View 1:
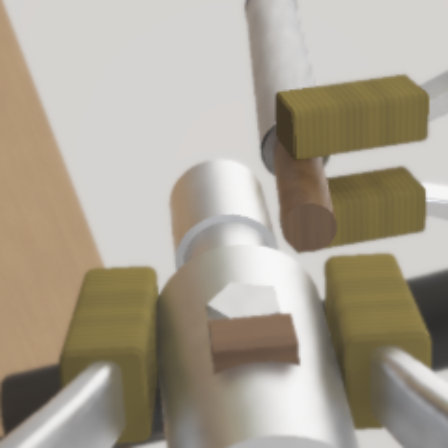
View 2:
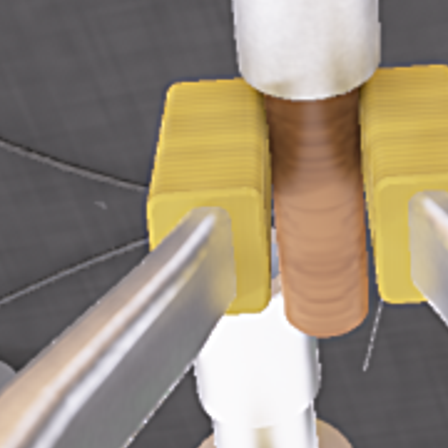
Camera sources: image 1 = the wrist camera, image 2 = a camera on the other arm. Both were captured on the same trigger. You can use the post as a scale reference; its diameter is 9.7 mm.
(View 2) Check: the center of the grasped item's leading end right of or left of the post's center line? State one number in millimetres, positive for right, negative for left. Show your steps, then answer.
Leading end at (245, 263), post at (325, 305)
Gap along the axis ≈ 6.9 mm
Pushed straight on, it lands at (240, 220)
Its miss has a component of 77.3 px left
Scale that way ≈ 8.56 px/mm
Offset = 77.3 / 8.56 = 9.0 mm
Answer: -9.0
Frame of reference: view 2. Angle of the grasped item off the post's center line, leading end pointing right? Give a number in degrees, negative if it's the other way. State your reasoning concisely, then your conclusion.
Leading end at (245, 263)
20 mm back along its center line: (260, 388)
If it were straight, that would be at (257, 380)
The difference has a component of 2.7 px right
At about 7.72 px/mm, that's 2.7 / 7.72 = 0.3 mm
Its tail end leans asin(0.3 / 20) = 1° that way, so its leading end points left
Answer: -1
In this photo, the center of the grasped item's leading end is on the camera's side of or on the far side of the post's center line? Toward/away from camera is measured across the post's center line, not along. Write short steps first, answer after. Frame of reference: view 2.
View 2: leading end at (245, 263), post at (325, 305)
View 1: leading end at (216, 201), post at (309, 228)
Let g be the gap along the axis, d the offset away from view 2's camera, and s the offset to the right in view 2
s ≈ -9.0 mm
In view 2 it looks -5.8 mm out along the axis: 0.73 g - 0.68 d - 0.02 s = -5.8
In view 1 it looks -14.4 mm across the axis (right is positive): -0.99 d - 0.17 s = -14.4
Solving: g = 6.8 mm, d = 16.1 mm
Answer: far side
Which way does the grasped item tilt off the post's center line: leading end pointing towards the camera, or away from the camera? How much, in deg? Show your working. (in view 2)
Leading end at (245, 263)
20 mm back along its center line: (260, 388)
If it were straight, that would be at (257, 380)
The difference has a component of 9.0 px towards the camera
At about 5.77 px/mm, that's 9.0 / 5.77 = 1.6 mm
Its tail end leans asin(1.6 / 20) = 5° that way, so its leading end points away from the camera
Answer: 5° away
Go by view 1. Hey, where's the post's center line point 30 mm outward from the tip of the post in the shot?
(325, 321)
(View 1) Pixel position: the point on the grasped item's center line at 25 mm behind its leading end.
(231, 280)
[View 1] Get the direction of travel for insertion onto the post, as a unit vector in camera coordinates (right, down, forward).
[-0.03, -0.42, 0.91]
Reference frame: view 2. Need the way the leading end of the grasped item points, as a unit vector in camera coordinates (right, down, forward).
[-0.07, -0.91, -0.41]
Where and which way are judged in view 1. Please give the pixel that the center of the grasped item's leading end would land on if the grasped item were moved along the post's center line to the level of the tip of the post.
(216, 183)
